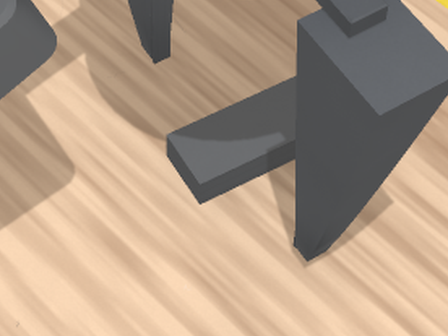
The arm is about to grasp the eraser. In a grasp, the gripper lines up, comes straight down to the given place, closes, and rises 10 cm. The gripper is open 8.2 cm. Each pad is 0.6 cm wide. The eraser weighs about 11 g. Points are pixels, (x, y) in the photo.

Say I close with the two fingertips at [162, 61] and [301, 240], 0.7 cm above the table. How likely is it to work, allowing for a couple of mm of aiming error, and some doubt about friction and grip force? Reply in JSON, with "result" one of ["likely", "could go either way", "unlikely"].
{"result": "likely"}
